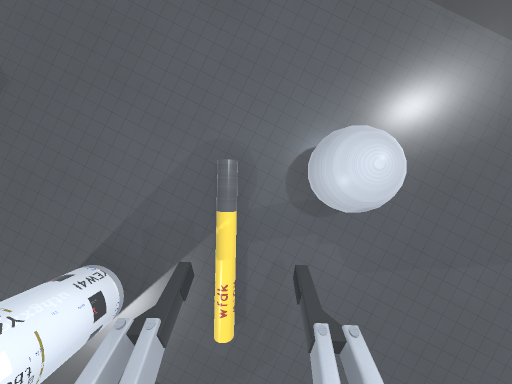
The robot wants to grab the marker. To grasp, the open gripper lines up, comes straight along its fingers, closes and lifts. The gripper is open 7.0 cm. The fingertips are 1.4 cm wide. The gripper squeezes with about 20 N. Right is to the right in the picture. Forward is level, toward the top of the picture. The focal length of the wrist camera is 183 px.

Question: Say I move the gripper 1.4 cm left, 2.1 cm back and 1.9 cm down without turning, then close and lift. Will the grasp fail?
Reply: No.
